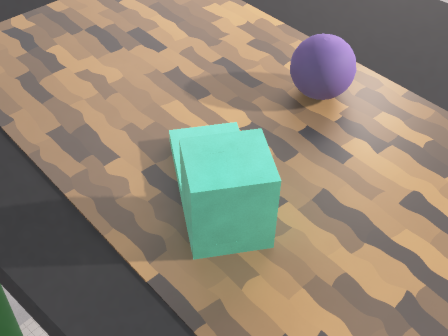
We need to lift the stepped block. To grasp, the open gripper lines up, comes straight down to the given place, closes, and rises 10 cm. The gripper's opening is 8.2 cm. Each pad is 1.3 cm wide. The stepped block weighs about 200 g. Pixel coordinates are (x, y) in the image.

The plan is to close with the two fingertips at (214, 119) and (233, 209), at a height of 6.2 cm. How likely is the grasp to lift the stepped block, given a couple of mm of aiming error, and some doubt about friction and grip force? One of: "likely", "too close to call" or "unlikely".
too close to call
